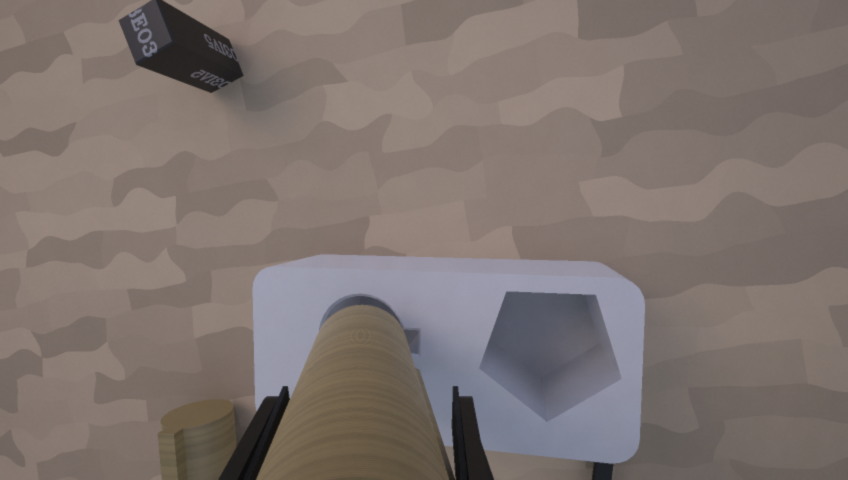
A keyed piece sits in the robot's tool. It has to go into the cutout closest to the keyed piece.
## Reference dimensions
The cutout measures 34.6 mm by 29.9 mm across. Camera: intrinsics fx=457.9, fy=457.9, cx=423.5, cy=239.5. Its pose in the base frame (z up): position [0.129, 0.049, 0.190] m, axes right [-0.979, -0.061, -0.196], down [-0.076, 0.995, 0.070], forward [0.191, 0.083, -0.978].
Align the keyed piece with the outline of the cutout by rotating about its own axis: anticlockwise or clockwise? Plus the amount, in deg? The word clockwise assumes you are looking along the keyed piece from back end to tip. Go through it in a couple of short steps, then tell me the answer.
Across its tip, its midline runs from (314, 324) to (407, 376)
Matched to the cutout, that would run from (306, 352) to (414, 349)
So it's rolled about 31° clockwise
Answer: anticlockwise, 31°
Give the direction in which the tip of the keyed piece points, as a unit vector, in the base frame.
[0.31, 0.03, -0.95]
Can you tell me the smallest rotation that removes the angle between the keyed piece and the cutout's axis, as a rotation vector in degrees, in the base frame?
[-2, 18, 0]
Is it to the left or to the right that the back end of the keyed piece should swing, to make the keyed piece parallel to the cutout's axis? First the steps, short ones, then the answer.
Tip at (361, 350)
50 mm back along its center line: (357, 422)
If it were straight, that would be at (282, 423)
The difference has a component of 70.2 px to the right
At about 4.49 px/mm, that's 70.2 / 4.49 = 15.6 mm
Its back end leans asin(15.6 / 50) = 18° that way, so its tip points to the left
Answer: left
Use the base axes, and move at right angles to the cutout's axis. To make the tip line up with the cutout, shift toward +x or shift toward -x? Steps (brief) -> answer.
Move to the right ≈ -4.0 mm, along [-1.00, -0.06, 0.00]
Move toward the bottom of the picture ≈ 0.0 mm, along [-0.06, 1.00, 0.00]
x: -4.0 × -1.0 + 0.0 × -0.06 = 4.0 mm
Answer: +x
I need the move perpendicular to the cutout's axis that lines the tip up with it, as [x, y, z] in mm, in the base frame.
[4.0, 0.3, 0.0]
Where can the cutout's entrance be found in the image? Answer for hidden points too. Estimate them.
(361, 339)
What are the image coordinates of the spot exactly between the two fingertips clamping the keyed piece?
(371, 406)
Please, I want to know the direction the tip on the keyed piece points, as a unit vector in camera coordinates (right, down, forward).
[-0.12, -0.06, 0.99]
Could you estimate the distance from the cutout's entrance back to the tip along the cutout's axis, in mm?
11.9 mm
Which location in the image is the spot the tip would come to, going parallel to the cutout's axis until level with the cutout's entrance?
(372, 340)
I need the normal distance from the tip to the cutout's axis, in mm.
4.0 mm
